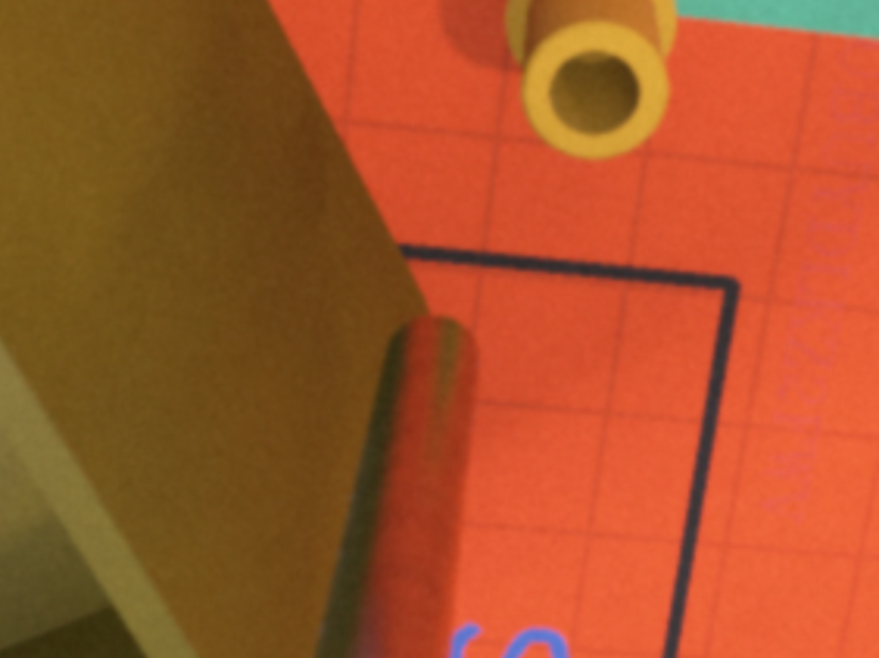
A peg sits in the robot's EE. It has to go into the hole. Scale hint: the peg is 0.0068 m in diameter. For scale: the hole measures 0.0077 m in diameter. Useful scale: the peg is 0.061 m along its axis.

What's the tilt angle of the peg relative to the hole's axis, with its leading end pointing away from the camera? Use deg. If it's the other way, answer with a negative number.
5
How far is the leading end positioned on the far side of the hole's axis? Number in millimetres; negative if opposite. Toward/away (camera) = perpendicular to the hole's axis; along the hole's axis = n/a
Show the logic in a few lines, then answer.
Leading end at (432, 358), hole at (594, 93)
Gap along the axis ≈ 21.6 mm
Pushed straight in, it lands at (455, 216)
Its miss has a component of 130.1 px away from the camera
Scale that way ≈ 10.78 px/mm
Offset = 130.1 / 10.78 = 12.1 mm
Final answer: 12.1
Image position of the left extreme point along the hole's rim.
(549, 90)
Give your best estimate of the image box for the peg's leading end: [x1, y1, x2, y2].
[385, 314, 479, 402]
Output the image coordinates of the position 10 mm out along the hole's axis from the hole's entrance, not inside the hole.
(597, 143)
